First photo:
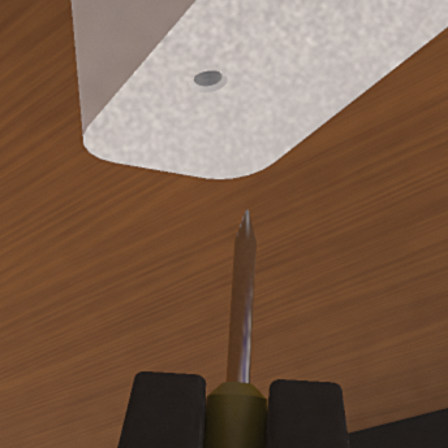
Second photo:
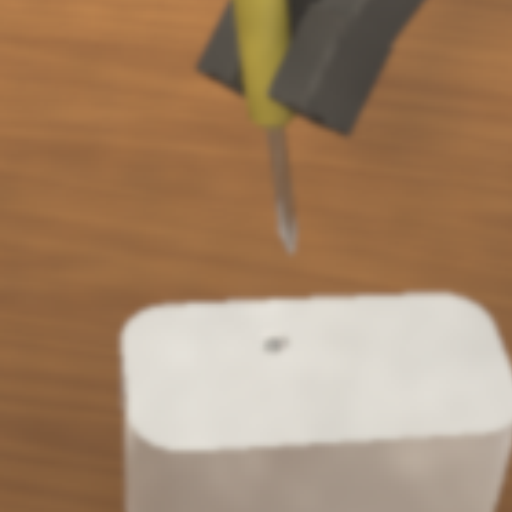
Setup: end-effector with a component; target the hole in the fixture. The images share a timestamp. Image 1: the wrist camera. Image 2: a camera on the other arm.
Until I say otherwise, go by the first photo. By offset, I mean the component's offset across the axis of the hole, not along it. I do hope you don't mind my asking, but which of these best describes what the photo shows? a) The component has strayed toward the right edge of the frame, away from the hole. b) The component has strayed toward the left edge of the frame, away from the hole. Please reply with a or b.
a
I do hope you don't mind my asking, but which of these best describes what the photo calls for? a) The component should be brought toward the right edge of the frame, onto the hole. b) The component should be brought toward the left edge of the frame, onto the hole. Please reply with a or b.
b
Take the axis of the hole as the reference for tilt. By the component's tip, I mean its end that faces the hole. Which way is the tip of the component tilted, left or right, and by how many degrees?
Right, 12 degrees
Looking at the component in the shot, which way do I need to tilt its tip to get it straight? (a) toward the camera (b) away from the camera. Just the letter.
b
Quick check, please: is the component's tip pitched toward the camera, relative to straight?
Yes
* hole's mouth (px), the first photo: [208, 81]
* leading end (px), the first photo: [247, 210]
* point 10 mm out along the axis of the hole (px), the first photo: [217, 135]
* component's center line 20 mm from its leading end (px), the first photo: [240, 339]
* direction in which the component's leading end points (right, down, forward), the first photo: [0.06, -0.95, 0.32]
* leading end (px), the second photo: [291, 253]
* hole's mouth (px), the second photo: [273, 342]
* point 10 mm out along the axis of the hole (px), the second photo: [276, 302]
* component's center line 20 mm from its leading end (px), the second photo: [279, 156]
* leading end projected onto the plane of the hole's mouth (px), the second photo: [282, 350]
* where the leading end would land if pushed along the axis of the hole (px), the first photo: [225, 80]
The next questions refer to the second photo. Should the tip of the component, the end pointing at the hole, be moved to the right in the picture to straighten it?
No
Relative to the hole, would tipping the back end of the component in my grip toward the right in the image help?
Yes
